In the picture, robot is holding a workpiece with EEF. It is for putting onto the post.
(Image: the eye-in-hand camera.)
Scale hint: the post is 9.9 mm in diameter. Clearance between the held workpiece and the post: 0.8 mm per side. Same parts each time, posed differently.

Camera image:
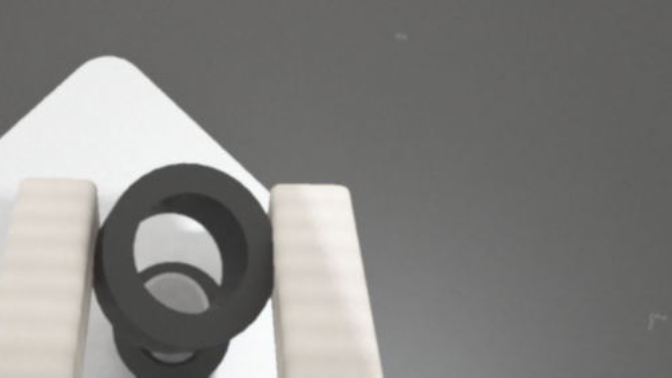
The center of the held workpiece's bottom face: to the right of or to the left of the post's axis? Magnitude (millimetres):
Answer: 0.1 mm right
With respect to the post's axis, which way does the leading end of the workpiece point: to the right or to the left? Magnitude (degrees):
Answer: 12 degrees left
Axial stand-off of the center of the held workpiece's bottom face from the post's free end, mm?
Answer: Unclear when looking along the axis: probably 13 to 25 mm. A look from the side would help.

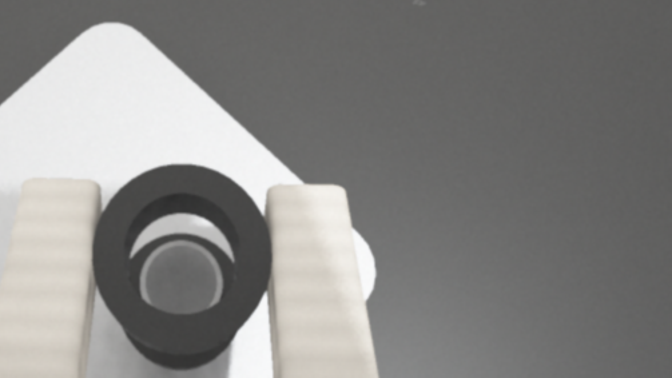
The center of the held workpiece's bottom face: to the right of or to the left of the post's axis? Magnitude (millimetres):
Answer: 0.0 mm
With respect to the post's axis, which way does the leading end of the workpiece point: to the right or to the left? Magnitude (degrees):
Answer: 0 degrees
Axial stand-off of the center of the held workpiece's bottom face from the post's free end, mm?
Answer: Unclear when looking along the axis: probably 4 to 15 mm. A look from the side would help.

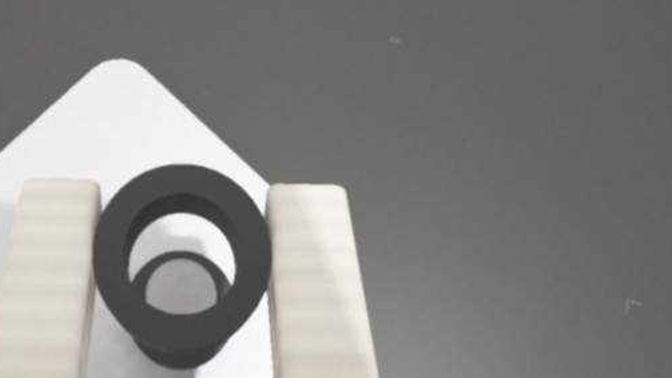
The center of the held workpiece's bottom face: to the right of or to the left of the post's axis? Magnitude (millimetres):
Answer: 0.0 mm
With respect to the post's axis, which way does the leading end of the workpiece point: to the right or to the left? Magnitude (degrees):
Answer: 0 degrees
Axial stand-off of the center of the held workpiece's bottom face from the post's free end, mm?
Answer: Unclear when looking along the axis: probably 21 to 34 mm. A look from the side would help.

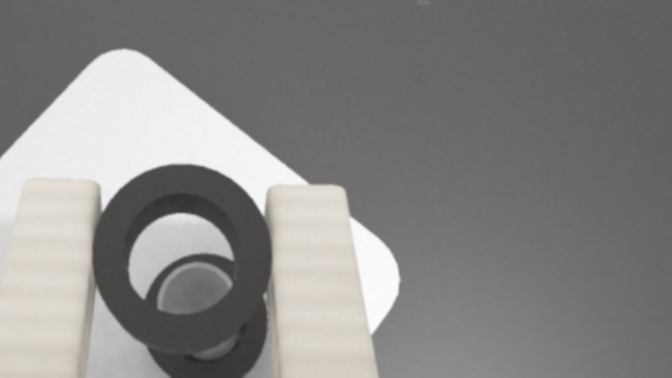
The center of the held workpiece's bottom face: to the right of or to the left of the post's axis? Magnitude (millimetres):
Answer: 1.1 mm left
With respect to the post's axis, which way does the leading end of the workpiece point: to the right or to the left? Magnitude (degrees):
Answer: 4 degrees left
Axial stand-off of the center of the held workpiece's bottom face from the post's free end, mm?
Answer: Unclear when looking along the axis: probably 7 to 18 mm. A look from the side would help.

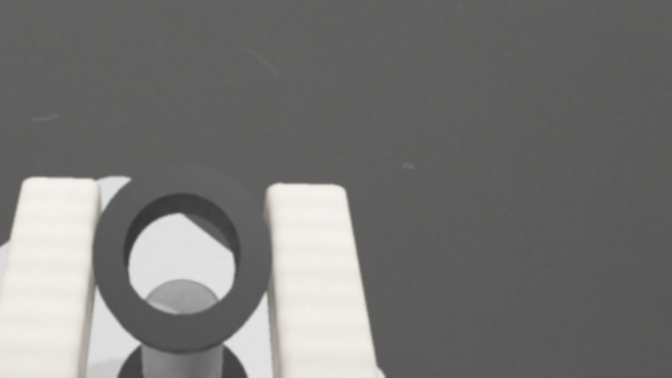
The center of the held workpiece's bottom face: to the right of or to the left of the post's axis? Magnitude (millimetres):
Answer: 0.0 mm
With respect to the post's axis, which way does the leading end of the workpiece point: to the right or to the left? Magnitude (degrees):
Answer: 0 degrees
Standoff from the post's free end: 9.0 mm

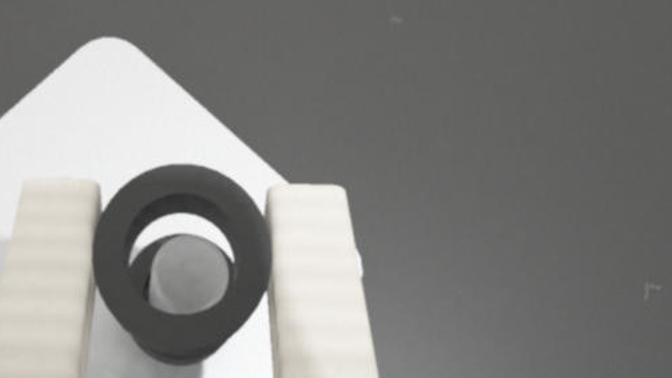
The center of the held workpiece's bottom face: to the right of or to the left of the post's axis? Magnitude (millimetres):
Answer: 1.8 mm left
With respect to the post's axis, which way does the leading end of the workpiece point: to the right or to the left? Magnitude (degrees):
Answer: 3 degrees right
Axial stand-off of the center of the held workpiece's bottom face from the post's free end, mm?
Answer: Unclear when looking along the axis: probably 10 to 22 mm. A look from the side would help.

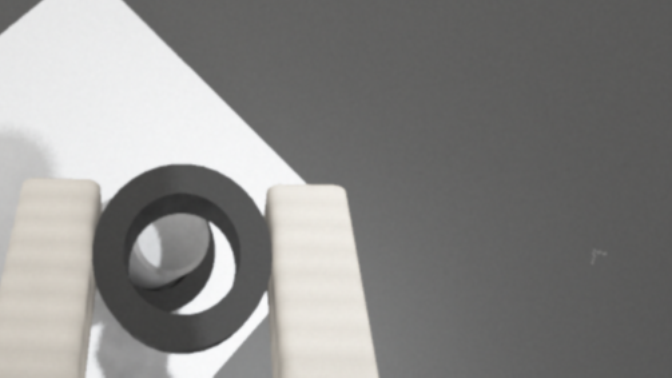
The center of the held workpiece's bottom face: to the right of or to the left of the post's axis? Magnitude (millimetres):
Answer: 0.4 mm left
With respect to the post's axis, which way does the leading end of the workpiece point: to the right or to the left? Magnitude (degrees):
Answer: 8 degrees right
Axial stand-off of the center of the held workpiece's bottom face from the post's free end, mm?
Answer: Unclear when looking along the axis: probably 7 to 19 mm. A look from the side would help.

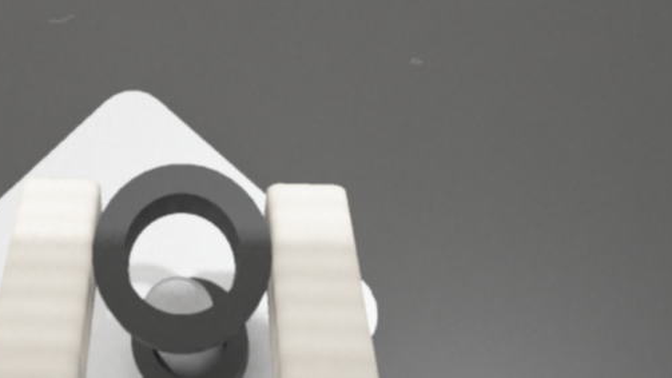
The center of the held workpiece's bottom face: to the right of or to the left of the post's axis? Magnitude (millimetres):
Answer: 2.9 mm right
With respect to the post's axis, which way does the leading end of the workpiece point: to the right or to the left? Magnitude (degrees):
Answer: 6 degrees left
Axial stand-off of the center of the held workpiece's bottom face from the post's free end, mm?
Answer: Unclear when looking along the axis: probably 17 to 30 mm. A look from the side would help.
